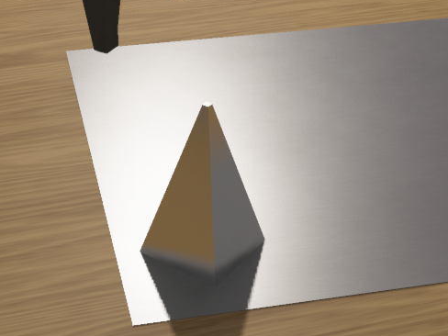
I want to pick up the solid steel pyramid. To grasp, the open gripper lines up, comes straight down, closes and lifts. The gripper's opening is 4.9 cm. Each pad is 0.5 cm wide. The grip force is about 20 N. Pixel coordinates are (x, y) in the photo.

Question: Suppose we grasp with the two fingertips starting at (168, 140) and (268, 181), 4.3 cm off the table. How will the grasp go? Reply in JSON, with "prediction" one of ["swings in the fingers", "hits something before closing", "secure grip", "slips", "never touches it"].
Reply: {"prediction": "secure grip"}
